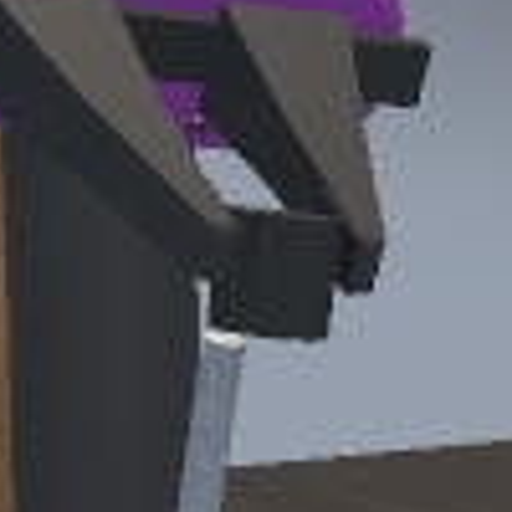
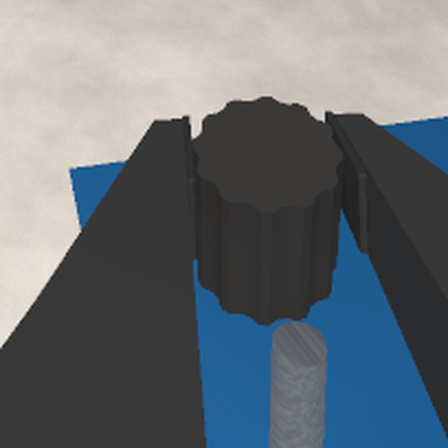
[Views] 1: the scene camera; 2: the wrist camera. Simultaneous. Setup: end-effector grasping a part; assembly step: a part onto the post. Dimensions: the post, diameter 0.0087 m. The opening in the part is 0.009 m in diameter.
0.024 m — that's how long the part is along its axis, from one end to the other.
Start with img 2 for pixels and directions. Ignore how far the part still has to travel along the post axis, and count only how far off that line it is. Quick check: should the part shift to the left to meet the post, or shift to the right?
It should shift to the right.
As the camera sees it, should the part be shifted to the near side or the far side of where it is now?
the near side
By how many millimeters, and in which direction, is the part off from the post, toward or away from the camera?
12 mm away from the camera
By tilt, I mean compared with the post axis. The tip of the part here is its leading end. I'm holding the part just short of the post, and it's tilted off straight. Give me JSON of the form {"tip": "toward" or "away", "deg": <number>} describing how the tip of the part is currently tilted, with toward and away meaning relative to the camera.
{"tip": "away", "deg": 11}
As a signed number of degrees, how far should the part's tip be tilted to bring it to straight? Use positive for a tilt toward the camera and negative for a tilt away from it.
+11°
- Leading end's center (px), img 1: (267, 333)
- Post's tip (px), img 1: (225, 338)
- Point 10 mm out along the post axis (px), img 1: (232, 291)
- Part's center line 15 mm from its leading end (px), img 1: (276, 257)
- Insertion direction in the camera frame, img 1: [-0.14, 0.90, 0.42]
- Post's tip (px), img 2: (299, 343)
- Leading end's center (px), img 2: (264, 256)
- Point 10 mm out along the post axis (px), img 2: (301, 288)
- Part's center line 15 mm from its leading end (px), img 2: (265, 190)
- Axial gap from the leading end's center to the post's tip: 5 mm
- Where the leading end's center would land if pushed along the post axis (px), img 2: (263, 283)
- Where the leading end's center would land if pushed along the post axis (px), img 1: (263, 358)
